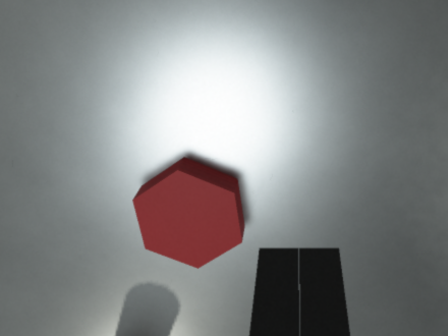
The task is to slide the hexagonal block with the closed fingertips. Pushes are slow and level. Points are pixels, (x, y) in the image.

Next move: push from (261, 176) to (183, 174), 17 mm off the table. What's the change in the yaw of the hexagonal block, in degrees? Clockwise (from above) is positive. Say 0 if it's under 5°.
-18
